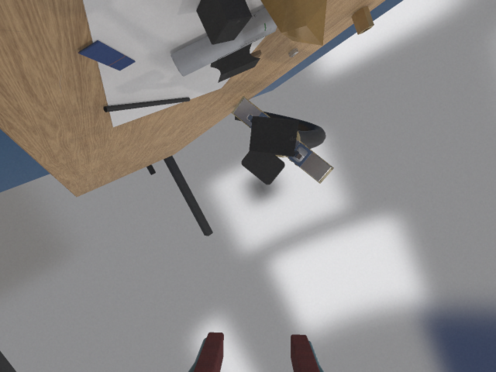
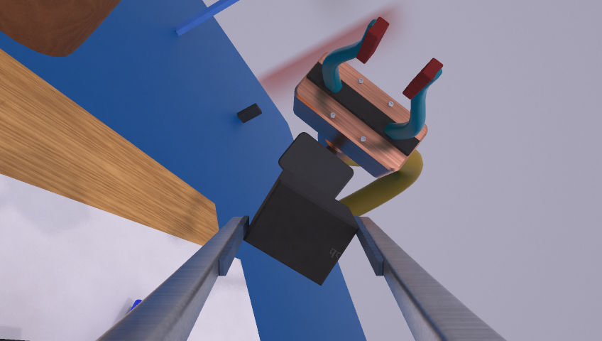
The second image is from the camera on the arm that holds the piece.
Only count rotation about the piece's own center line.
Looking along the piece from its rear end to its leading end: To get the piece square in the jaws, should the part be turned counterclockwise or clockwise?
counterclockwise
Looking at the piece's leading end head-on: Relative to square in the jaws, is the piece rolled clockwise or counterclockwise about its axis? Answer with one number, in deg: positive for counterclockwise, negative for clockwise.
32
